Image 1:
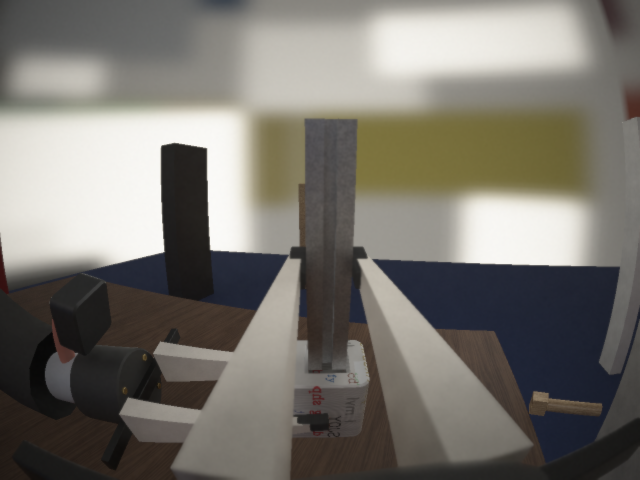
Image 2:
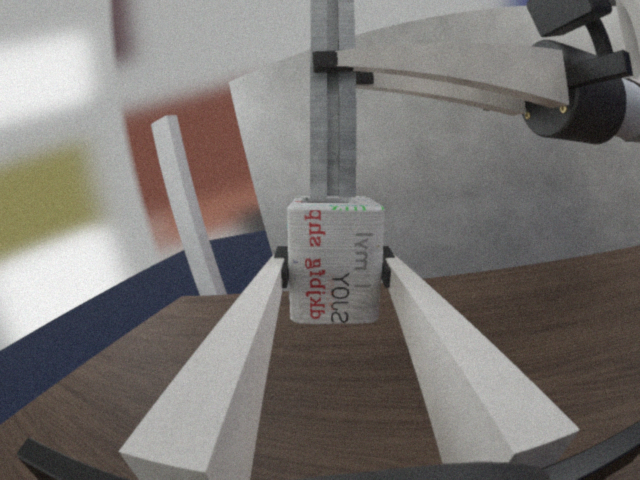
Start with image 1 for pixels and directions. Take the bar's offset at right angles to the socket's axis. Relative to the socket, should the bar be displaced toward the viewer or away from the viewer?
Away from the viewer
